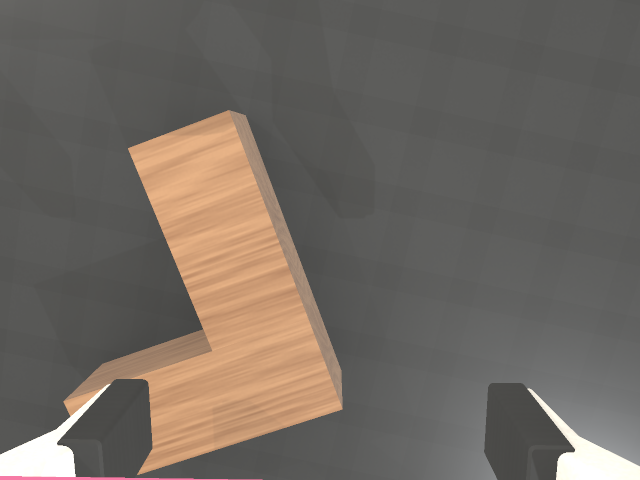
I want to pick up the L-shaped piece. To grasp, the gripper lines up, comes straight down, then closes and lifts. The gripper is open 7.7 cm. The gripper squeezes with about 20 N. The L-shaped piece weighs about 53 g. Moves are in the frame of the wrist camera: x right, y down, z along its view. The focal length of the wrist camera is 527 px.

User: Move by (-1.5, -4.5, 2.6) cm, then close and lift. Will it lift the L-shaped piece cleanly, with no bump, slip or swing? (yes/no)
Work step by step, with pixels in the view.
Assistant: Open fingertips: (129, 223) and (403, 223)
Their height above the table: 1.2 cm
Way in: clear.
The fingers overlap it by 1.3 cm from their tips.
Width at the pads: 3.1 cm
Once gripped, the pads press on it about 5° from head-on.
Weight: about 53 g
Center of mass: (219, 317), 2.8 cm horizontally from the middle of where it's gripped
The pads can hold that.
Answer: yes
